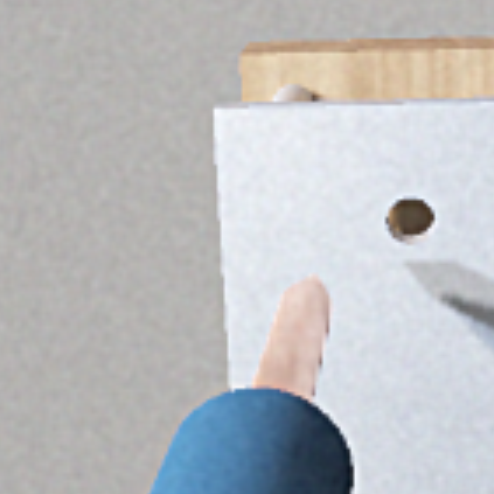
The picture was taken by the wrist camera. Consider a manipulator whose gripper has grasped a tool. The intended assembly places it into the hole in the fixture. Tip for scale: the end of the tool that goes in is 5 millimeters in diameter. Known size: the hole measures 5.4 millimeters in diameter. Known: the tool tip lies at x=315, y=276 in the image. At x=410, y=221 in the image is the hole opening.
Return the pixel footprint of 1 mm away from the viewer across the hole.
8.8
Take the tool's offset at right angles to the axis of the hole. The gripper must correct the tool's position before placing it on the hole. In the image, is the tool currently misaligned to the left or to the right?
To the left
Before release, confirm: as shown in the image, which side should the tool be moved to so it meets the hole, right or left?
Right
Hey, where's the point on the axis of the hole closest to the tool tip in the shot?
x=406, y=271
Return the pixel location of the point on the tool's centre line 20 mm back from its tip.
x=289, y=368
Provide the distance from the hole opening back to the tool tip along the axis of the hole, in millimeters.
14.7
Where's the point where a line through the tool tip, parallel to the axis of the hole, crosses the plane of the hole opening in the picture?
x=329, y=225
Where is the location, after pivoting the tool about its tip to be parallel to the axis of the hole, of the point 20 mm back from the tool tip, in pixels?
x=289, y=368
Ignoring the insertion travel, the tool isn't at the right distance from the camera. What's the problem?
It's too far from the camera.
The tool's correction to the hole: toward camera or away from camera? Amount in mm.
Toward camera, 2.2 mm.
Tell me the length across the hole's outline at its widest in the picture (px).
50
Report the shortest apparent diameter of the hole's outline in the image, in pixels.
47
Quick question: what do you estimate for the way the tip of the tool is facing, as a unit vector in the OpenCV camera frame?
[-0.01, -0.20, 0.98]
